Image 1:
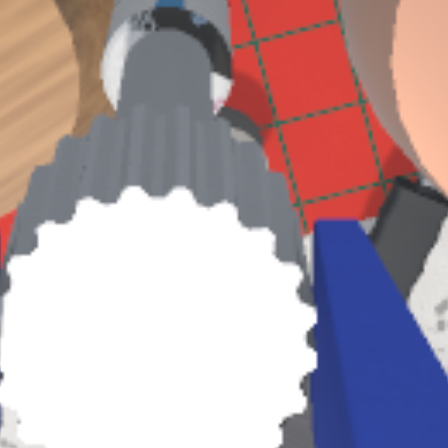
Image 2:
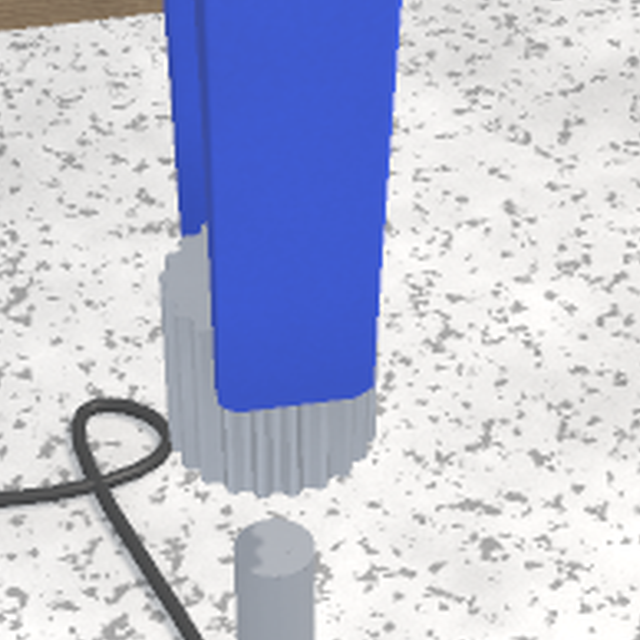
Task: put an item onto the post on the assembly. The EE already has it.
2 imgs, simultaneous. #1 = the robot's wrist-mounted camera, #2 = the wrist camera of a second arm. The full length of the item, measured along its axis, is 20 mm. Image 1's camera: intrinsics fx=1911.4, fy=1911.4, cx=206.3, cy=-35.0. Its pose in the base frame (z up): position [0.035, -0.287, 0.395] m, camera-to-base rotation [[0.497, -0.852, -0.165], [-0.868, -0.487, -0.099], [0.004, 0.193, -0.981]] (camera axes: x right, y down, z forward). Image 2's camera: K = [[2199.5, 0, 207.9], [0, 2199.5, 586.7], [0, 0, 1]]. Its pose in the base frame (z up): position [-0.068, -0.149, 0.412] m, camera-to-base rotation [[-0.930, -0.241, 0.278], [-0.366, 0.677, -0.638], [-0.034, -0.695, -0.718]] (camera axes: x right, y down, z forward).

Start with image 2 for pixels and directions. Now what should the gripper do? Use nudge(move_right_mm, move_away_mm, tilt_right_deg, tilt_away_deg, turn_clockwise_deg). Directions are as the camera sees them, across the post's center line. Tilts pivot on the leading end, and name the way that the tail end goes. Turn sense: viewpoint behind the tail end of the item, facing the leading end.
nudge(0.0, -0.1, 0, 0, 0)
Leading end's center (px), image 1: [157, 242]
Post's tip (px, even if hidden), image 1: [160, 172]
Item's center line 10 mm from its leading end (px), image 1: [155, 291]
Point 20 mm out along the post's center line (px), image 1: [155, 254]
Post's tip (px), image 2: [274, 547]
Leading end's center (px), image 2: [272, 427]
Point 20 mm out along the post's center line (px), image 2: [271, 408]
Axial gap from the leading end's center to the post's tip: 17 mm
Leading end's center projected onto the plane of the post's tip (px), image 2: [274, 546]
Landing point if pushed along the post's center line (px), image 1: [161, 172]
